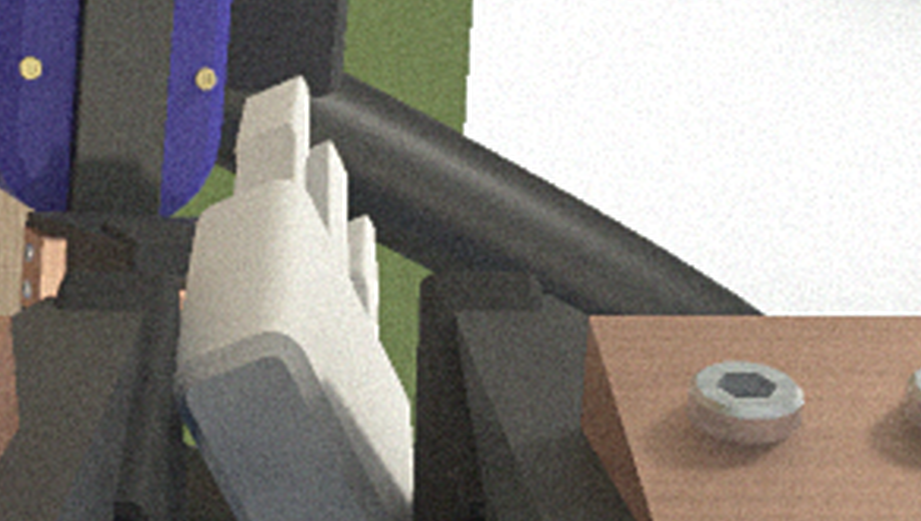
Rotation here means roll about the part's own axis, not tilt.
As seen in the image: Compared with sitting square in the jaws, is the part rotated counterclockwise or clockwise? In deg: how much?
24° counterclockwise
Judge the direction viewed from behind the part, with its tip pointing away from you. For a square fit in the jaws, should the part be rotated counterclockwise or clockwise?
clockwise
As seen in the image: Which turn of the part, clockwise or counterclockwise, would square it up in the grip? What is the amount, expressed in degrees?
24° clockwise
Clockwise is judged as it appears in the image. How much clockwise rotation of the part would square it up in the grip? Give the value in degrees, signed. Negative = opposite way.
24
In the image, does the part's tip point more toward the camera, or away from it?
away
